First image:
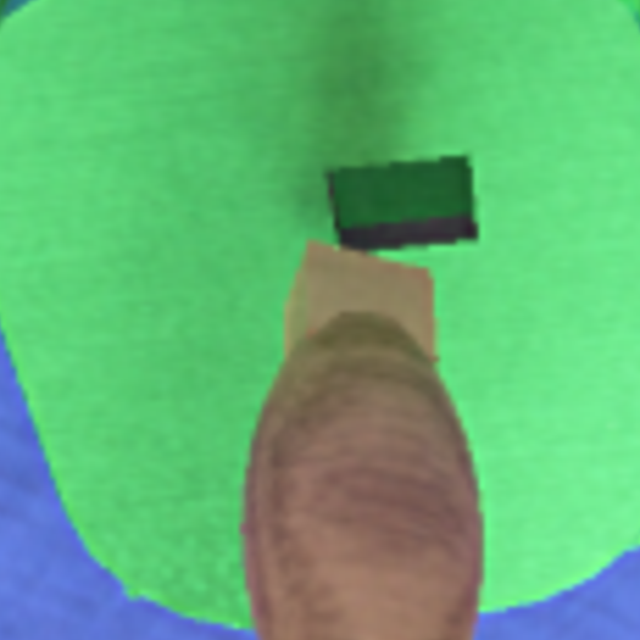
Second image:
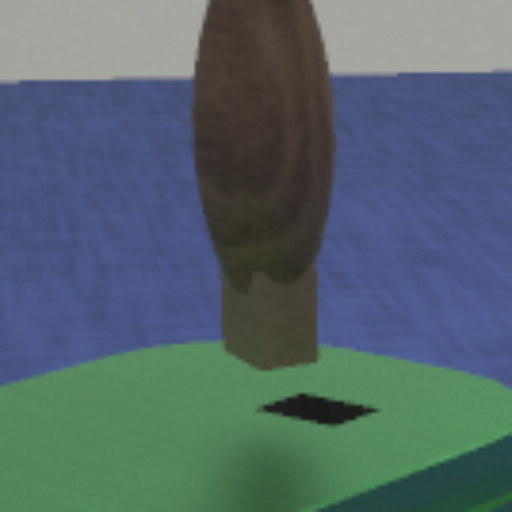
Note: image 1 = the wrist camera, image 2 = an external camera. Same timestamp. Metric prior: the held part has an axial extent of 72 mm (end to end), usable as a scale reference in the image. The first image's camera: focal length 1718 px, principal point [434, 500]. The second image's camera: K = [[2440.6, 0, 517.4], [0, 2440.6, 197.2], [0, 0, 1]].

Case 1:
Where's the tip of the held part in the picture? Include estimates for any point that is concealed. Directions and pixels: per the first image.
[357, 286]
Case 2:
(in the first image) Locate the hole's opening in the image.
[403, 206]
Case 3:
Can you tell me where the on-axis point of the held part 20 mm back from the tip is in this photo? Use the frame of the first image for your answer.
[361, 470]
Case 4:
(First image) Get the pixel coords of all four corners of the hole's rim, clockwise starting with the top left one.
[325, 169], [470, 153], [478, 240], [339, 255]
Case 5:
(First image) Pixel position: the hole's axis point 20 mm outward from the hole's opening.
[412, 371]
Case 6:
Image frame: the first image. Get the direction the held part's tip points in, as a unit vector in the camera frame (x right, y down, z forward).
[-0.05, -0.72, 0.70]
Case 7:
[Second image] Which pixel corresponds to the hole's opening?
[317, 409]
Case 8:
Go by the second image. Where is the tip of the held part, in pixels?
[270, 356]
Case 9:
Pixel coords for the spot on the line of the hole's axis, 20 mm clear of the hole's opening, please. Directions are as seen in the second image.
[316, 226]
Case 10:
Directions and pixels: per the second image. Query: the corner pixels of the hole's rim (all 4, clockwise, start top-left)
[253, 409], [302, 393], [381, 409], [333, 426]
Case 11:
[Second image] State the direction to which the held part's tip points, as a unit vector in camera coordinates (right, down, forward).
[0.01, 0.98, 0.21]
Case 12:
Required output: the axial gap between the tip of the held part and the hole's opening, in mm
6
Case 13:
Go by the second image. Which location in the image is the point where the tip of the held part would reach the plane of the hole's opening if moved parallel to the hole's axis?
[270, 409]
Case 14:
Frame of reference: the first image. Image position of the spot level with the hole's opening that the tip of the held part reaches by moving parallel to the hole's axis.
[356, 242]
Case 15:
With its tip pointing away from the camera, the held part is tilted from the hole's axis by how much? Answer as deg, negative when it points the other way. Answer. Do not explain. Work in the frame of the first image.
-1.7
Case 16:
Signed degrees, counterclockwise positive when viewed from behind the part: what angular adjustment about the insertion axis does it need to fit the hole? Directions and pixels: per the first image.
+24.9
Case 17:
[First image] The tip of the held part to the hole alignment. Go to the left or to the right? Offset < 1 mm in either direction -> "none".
Right
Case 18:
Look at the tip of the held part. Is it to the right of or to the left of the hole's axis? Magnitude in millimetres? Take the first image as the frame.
4 mm left
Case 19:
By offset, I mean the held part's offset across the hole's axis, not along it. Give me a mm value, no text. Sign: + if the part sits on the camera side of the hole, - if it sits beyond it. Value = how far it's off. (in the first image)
-3
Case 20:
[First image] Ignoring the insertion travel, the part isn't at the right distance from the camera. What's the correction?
Bring it closer to the camera.
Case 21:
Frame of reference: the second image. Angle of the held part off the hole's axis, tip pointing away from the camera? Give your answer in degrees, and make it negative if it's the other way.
1.3
